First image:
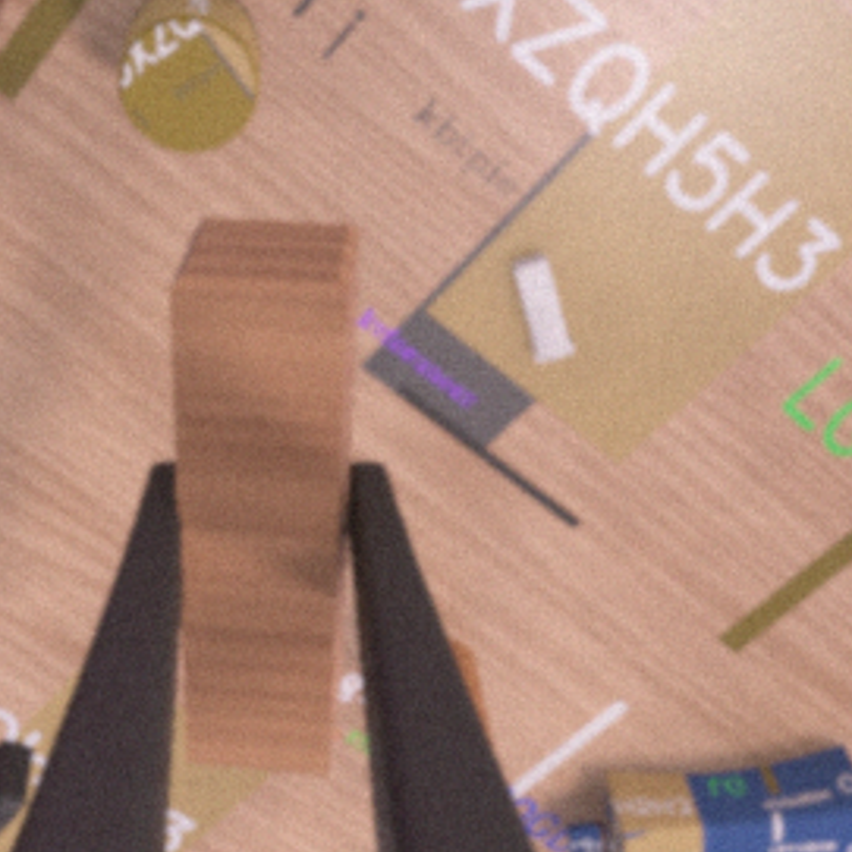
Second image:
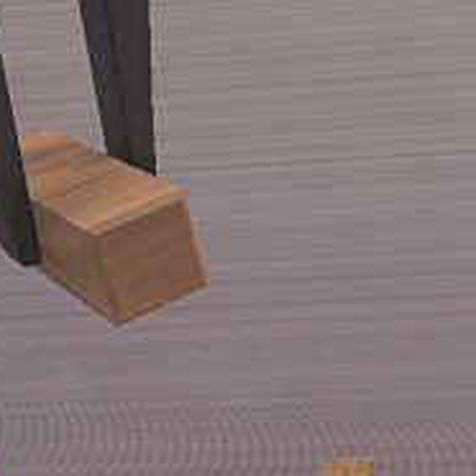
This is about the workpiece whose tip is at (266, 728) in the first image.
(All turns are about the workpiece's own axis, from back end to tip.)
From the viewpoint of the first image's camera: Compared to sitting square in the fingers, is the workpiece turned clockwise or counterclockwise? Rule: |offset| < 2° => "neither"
clockwise

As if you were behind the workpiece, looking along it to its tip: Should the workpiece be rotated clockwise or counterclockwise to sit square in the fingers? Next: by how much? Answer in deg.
counterclockwise, 8°

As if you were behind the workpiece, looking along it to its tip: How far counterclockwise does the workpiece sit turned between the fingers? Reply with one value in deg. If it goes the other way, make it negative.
-8
